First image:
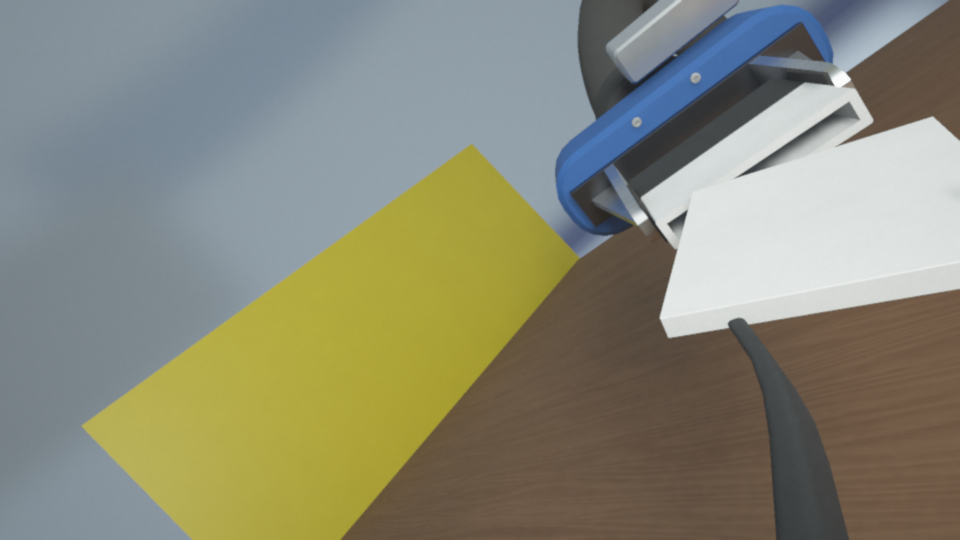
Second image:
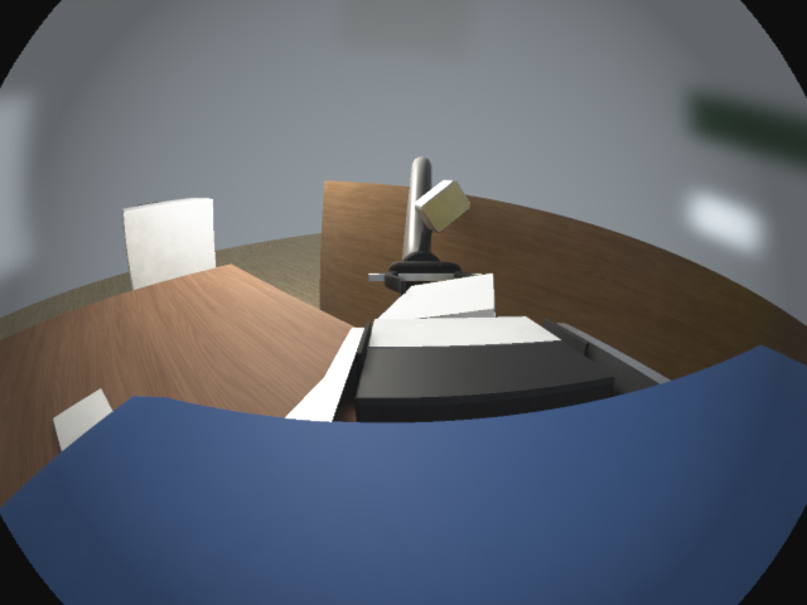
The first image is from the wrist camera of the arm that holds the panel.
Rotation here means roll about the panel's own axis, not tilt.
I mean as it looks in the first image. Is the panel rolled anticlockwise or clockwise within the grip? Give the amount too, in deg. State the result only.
14° clockwise
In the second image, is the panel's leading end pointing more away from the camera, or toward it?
toward
